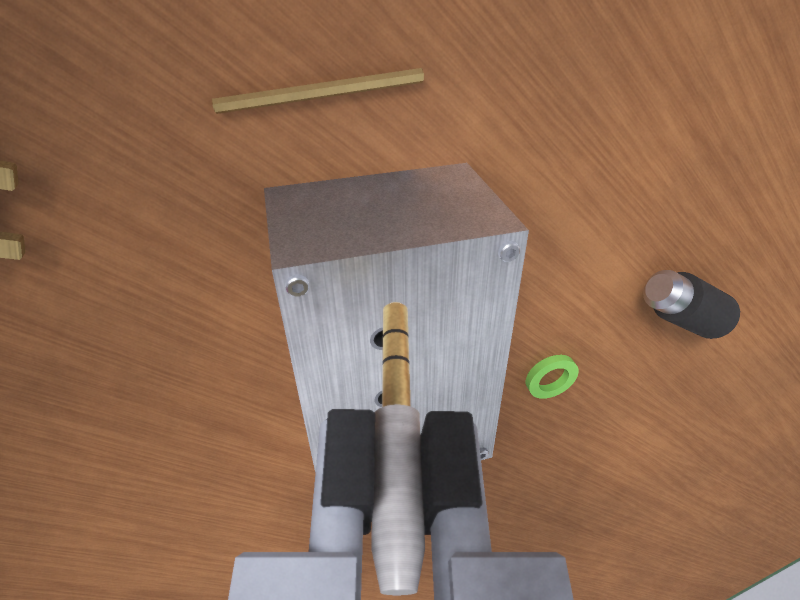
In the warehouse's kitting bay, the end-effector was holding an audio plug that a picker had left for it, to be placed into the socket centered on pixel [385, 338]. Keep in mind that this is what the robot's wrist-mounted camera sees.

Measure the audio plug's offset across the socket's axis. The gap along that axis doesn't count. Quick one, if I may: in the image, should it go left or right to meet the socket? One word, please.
left

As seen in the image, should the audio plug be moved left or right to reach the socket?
Left

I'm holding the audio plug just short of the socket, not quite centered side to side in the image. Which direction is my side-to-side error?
Rightward.

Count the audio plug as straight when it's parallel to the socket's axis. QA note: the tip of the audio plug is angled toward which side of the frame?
Right

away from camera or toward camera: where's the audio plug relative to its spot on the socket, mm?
toward camera, 19 mm

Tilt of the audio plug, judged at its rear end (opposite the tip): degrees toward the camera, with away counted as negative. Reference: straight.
-10°
